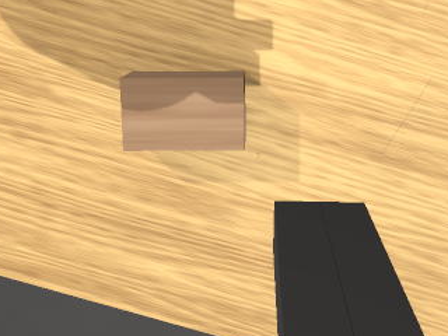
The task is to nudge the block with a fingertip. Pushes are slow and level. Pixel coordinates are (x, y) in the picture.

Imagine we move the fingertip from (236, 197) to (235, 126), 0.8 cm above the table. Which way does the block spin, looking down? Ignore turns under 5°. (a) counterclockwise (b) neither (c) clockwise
a
